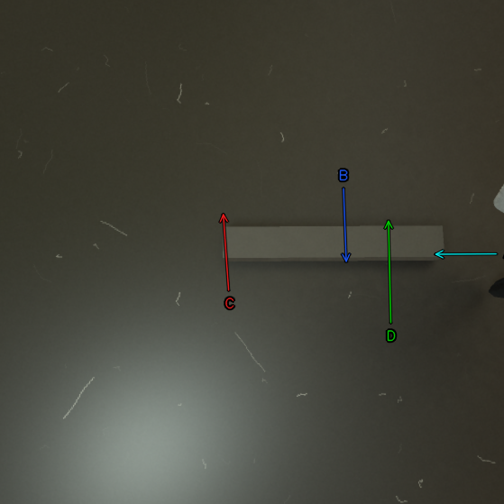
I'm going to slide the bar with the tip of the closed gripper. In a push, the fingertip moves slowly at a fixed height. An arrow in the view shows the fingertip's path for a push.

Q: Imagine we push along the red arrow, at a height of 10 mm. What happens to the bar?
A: It slides, and turns clockwise by about 20° (seen from above).
